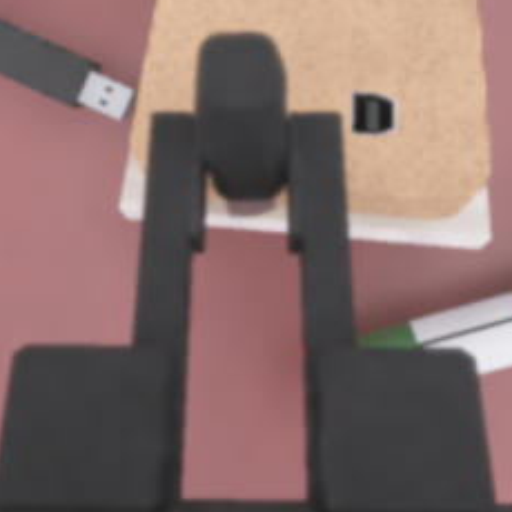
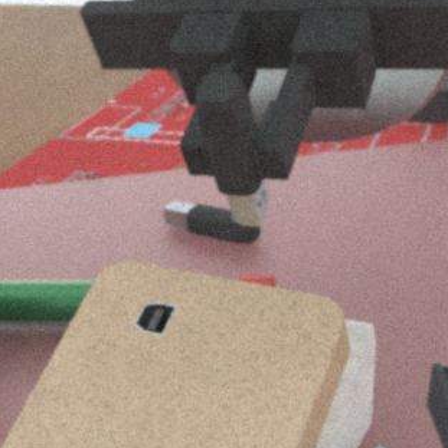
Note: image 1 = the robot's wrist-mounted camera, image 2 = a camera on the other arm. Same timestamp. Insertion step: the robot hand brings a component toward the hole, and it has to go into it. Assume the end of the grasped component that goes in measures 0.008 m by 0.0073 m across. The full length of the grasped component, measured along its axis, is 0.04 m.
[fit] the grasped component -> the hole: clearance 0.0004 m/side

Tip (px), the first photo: (252, 192)
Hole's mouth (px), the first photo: (373, 113)
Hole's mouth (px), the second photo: (154, 317)
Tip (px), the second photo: (251, 213)
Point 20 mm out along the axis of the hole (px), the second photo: (132, 268)
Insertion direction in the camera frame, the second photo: [0.24, 0.59, 0.77]
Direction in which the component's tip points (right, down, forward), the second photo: [0.23, 0.59, 0.77]
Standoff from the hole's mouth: 17.6 mm
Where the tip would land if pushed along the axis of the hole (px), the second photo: (264, 259)
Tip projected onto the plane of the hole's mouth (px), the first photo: (254, 223)
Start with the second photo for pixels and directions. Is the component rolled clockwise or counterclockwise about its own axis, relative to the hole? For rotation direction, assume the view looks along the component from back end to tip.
Counterclockwise
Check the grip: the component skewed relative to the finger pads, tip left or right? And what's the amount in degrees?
Left, 1.6°
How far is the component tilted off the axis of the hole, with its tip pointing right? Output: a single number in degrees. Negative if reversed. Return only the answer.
-0.6
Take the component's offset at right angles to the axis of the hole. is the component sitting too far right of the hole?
yes
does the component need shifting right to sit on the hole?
no
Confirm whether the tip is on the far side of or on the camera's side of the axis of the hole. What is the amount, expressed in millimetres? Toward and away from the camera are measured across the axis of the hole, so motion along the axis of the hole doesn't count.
Far side, 5.7 mm
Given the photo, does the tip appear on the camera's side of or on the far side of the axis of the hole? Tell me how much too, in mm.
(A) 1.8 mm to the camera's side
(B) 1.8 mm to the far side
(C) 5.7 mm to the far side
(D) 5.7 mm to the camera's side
C
